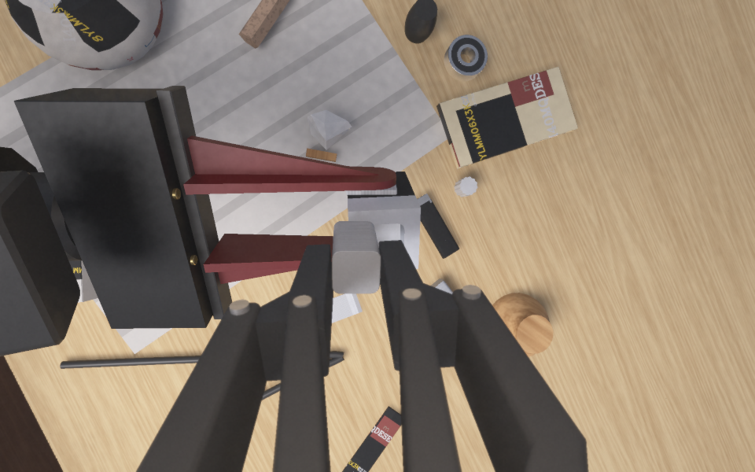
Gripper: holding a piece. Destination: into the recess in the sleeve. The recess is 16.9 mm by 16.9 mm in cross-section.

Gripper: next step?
Tilt the piece's back end 6° further from the camera, pivoting on its leading end. Twist it 4° anticlockwise, as seen from its back end. Shift the piece 1.3 cm to the right and 0.7 cm further from the camera. Then guide it straight in.
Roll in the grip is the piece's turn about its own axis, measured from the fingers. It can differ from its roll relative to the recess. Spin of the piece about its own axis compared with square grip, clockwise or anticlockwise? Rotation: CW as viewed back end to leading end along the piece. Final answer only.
Clockwise
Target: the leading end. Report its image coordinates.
(354, 239)
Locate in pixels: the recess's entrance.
(384, 241)
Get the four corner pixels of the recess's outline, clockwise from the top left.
(364, 225), (404, 223), (404, 257), (366, 259)
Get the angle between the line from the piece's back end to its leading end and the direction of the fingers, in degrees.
1°
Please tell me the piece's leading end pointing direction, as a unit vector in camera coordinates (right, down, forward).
[-0.08, -0.38, 0.92]
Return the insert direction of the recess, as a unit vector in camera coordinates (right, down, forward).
[-0.08, -0.48, 0.87]
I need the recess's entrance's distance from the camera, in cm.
16.5 cm
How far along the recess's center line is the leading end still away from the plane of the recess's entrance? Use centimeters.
0.7 cm
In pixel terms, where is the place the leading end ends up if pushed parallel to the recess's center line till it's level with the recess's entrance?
(353, 231)
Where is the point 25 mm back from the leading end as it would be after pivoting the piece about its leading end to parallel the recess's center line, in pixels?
(355, 274)
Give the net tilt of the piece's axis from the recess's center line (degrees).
6°
